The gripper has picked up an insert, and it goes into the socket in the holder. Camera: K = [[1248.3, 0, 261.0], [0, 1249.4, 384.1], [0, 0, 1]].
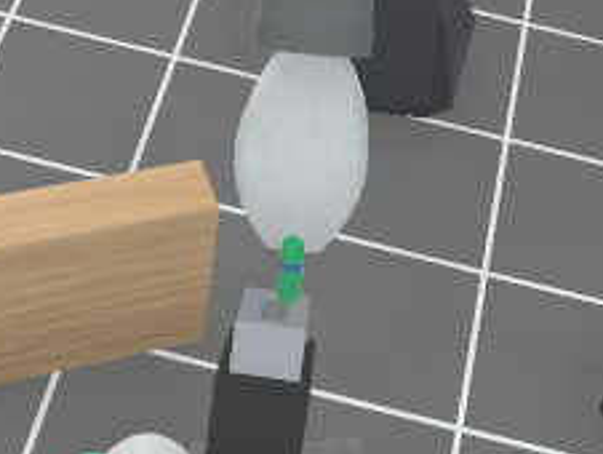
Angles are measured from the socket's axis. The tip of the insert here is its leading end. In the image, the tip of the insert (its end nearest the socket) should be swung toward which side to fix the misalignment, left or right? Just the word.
left

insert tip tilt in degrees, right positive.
2

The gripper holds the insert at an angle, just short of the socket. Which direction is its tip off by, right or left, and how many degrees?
Right, 2 degrees

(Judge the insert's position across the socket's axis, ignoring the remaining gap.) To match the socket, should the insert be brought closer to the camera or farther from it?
Farther

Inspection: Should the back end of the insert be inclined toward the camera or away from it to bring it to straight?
The back end should be inclined 4° away from the camera.

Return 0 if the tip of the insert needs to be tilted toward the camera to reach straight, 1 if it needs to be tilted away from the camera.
0

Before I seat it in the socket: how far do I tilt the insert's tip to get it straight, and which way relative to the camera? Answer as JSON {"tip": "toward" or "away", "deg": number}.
{"tip": "toward", "deg": 4}

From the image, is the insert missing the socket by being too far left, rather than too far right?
No

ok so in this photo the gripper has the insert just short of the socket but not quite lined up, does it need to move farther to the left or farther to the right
farther to the left

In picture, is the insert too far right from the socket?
Yes
